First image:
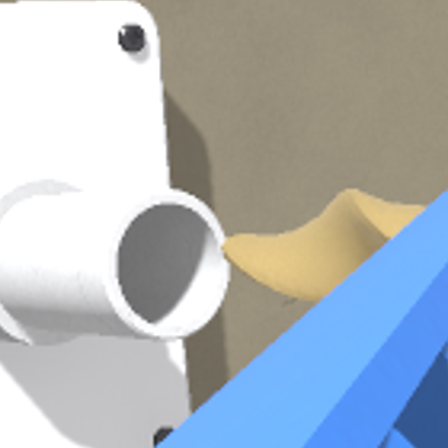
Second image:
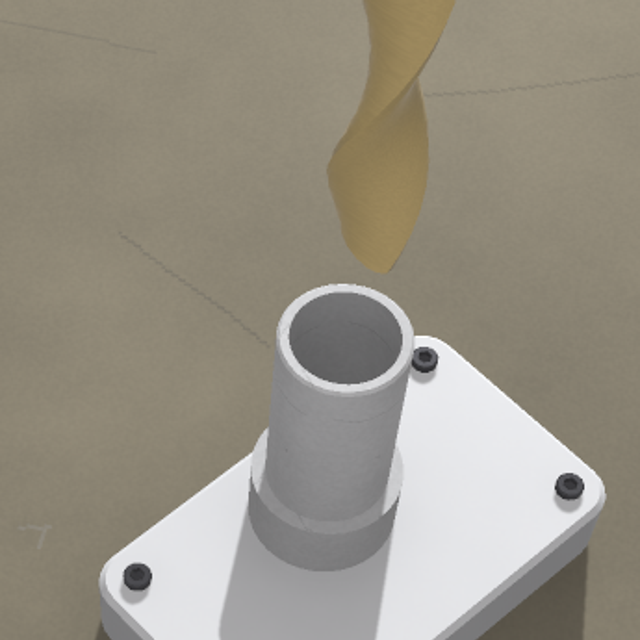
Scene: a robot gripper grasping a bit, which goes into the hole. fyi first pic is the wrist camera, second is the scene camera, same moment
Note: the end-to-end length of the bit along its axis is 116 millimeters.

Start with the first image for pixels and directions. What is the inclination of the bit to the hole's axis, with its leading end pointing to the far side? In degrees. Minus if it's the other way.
5.5

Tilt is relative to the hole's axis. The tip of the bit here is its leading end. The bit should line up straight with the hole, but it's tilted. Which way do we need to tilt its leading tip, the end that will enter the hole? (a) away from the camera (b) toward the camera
b
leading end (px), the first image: (266, 260)
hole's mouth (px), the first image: (169, 265)
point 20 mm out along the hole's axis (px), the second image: (360, 231)

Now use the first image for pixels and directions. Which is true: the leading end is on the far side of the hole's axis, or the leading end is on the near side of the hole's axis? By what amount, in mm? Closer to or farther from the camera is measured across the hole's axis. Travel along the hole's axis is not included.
0.6 mm to the far side
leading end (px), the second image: (367, 240)

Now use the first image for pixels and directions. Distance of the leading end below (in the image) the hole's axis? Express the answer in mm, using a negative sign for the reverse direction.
-0.7
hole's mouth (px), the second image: (345, 337)
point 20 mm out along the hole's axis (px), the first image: (270, 267)
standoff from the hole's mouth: 18.5 mm
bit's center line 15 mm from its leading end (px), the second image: (382, 137)
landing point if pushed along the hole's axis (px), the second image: (352, 338)
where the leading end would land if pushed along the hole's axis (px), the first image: (174, 259)

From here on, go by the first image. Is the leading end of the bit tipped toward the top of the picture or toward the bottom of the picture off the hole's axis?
down

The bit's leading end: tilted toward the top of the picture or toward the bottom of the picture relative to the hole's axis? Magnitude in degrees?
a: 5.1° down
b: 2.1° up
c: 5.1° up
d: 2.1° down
a
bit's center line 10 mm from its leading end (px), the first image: (315, 252)
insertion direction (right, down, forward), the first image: [-0.70, 0.04, 0.71]
